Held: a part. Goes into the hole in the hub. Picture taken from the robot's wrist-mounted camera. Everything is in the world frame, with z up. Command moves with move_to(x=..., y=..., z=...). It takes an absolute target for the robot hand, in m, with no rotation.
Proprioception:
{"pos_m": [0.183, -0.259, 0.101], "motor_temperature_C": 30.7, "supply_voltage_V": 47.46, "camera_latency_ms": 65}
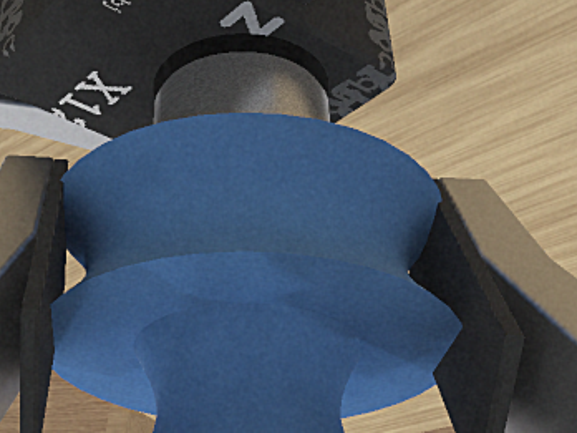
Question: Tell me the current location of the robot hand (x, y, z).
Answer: [0.183, -0.259, 0.101]
